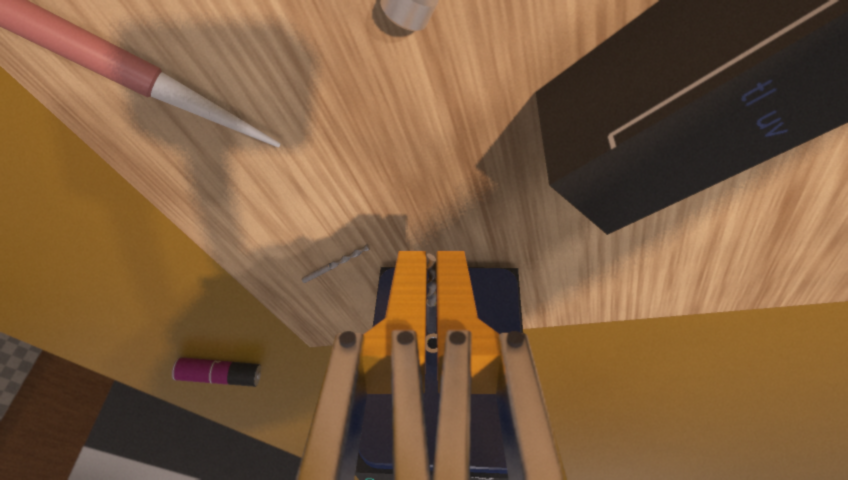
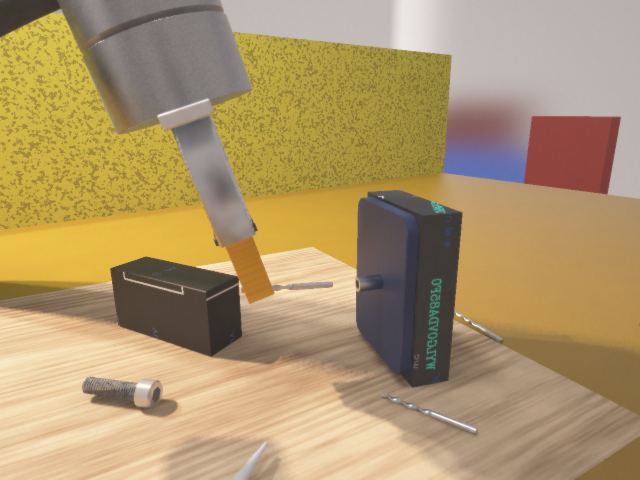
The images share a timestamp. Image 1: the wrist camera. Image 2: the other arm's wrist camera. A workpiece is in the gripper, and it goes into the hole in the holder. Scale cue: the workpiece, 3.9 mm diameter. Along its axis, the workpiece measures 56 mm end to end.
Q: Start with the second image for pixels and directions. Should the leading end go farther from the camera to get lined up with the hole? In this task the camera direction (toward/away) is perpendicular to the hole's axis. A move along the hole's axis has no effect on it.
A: yes
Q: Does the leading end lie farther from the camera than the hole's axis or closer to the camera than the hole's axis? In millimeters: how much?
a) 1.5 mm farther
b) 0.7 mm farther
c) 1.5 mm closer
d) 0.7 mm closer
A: d
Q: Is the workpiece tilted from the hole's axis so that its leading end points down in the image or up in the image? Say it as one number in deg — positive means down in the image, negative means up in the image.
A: 3
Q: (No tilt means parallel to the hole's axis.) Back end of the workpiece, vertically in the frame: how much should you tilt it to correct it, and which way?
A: 3°, down
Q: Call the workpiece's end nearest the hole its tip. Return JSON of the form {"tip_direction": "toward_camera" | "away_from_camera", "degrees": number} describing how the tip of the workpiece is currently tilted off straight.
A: {"tip_direction": "toward_camera", "degrees": 2}
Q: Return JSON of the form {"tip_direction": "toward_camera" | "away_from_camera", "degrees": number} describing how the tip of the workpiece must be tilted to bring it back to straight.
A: {"tip_direction": "away_from_camera", "degrees": 2}
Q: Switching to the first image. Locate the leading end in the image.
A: (431, 329)
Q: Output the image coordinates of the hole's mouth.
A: (433, 342)
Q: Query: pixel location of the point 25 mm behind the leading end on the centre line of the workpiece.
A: (431, 301)
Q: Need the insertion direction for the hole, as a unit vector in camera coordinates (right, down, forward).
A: [0.05, 0.61, 0.79]
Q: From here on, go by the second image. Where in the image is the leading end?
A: (332, 284)
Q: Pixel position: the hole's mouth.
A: (357, 284)
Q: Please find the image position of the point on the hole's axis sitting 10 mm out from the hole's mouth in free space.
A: (342, 286)
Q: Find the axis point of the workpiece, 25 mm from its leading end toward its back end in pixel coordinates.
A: (292, 286)
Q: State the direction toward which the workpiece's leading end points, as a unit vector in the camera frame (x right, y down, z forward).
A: [0.97, -0.04, 0.25]
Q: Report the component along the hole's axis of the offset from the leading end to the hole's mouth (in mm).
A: 16.7
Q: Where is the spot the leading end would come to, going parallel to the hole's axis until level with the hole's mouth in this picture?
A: (357, 281)
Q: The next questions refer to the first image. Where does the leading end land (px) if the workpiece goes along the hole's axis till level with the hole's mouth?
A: (433, 347)
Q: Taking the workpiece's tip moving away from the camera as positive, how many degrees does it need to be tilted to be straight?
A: -2°
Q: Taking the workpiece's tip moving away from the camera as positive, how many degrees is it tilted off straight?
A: 2°
